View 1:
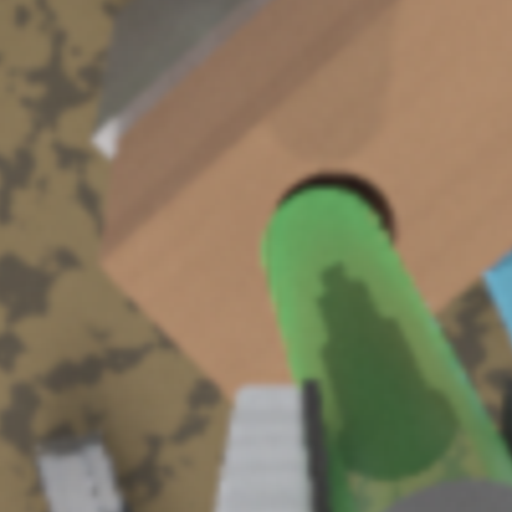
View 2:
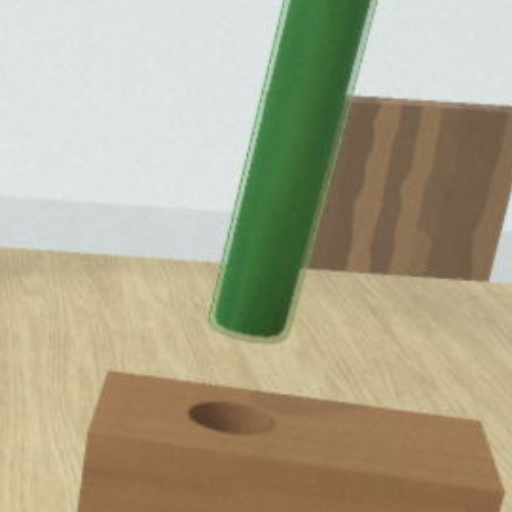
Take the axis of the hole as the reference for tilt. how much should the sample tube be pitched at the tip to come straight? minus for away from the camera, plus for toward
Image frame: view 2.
-2°
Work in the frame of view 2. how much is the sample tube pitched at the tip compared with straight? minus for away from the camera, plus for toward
+2°
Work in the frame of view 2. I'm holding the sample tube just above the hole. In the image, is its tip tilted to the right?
No
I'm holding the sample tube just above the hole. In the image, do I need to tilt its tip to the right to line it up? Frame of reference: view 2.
Yes
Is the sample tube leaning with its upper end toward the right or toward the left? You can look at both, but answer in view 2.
Its upper end is leaning toward the right.
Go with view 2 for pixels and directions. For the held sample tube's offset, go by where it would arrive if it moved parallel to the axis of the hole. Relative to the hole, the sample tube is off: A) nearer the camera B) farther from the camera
B
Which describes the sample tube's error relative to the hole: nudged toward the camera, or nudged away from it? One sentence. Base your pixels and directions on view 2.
It's nudged away from the camera.
